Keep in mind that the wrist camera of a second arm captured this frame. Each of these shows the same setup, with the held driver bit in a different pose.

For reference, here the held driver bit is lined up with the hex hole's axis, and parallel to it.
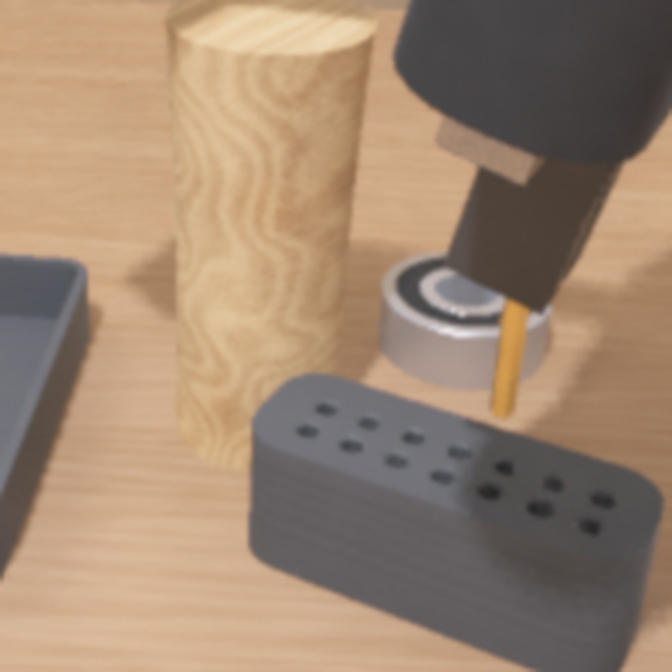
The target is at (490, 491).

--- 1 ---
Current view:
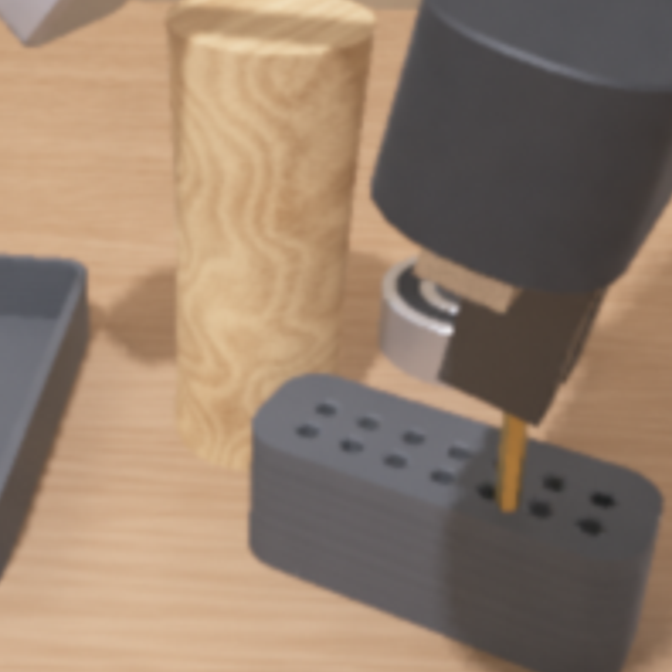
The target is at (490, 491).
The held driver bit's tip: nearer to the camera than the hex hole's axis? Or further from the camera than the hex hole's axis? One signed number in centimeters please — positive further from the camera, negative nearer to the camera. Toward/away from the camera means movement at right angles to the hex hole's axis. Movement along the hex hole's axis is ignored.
-0.6

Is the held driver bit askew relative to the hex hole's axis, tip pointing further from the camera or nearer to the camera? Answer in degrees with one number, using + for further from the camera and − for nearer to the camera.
5

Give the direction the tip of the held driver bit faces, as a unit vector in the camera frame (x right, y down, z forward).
[0.04, 0.86, 0.51]

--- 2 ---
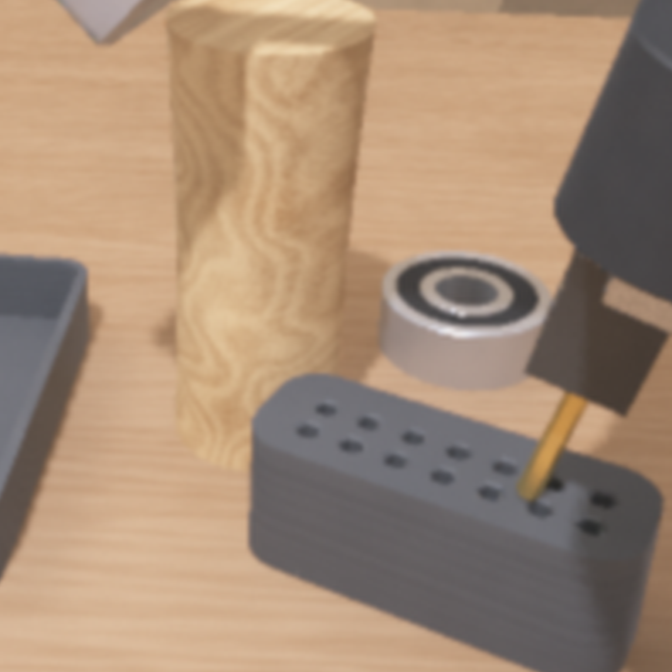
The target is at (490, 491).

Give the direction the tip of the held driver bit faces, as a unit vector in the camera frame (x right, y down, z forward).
[-0.28, 0.83, 0.48]

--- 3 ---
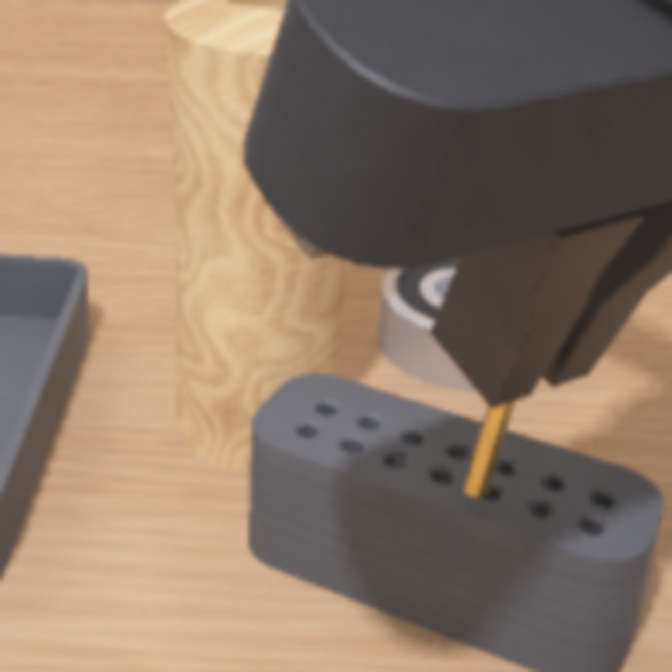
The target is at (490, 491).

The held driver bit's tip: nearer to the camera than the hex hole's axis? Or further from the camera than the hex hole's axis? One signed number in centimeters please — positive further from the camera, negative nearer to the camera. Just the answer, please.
-0.3

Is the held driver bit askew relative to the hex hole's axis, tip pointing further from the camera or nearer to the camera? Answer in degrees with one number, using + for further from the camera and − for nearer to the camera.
2

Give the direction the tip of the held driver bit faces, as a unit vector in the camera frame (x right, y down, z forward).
[-0.14, 0.85, 0.50]

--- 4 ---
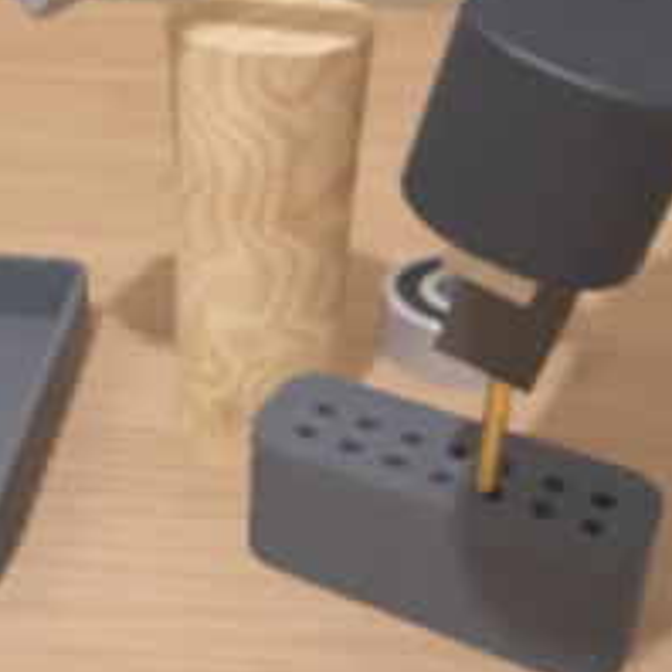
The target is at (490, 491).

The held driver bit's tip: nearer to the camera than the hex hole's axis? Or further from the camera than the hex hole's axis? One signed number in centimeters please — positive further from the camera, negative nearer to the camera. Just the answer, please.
0.0

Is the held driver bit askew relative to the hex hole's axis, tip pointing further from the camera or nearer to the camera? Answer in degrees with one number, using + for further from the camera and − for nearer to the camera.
-4

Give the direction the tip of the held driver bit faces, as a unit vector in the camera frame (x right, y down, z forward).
[-0.06, 0.92, 0.39]

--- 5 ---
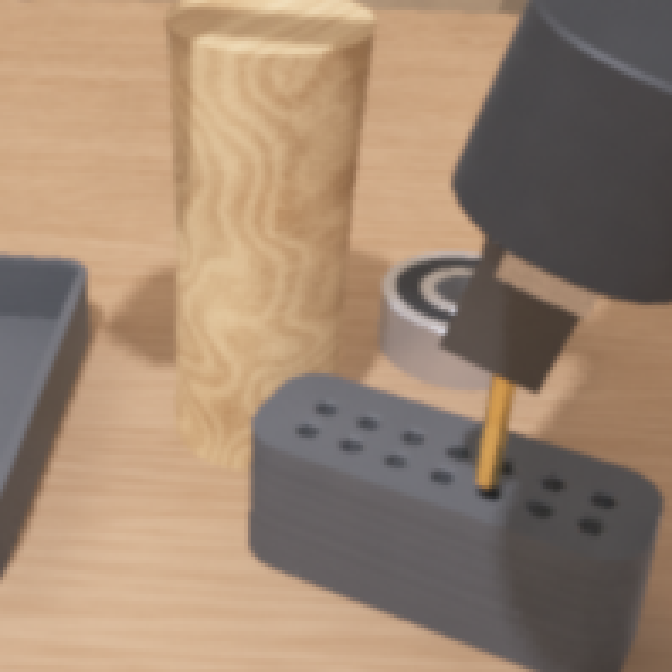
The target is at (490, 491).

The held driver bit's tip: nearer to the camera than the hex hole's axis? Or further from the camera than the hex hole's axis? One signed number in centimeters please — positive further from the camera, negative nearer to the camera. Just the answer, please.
-0.3

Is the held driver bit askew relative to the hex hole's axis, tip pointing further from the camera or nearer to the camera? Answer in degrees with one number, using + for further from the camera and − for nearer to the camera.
-1

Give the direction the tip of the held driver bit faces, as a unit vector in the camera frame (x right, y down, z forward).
[-0.06, 0.89, 0.45]

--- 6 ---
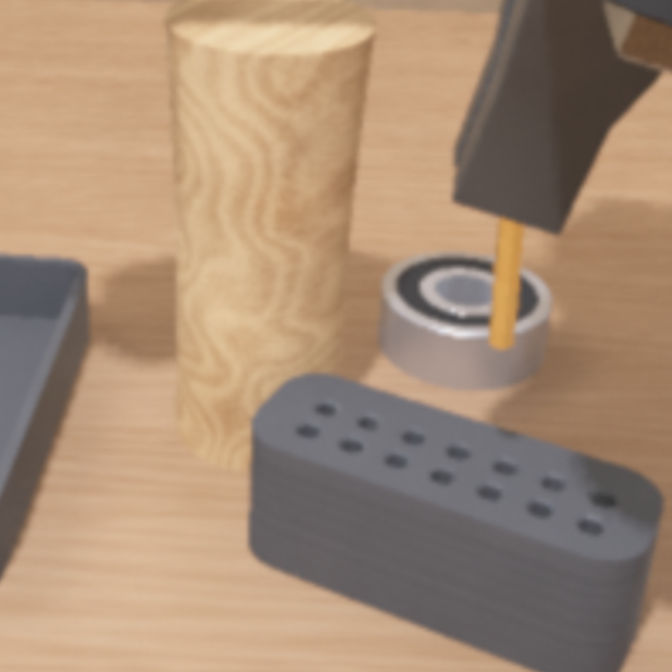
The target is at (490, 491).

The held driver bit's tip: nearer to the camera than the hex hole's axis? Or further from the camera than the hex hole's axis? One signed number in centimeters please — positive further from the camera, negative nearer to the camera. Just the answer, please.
0.3

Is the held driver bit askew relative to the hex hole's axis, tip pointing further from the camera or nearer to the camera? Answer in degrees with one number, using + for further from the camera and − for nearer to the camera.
0

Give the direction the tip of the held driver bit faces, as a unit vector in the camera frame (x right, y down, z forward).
[0.01, 0.90, 0.44]
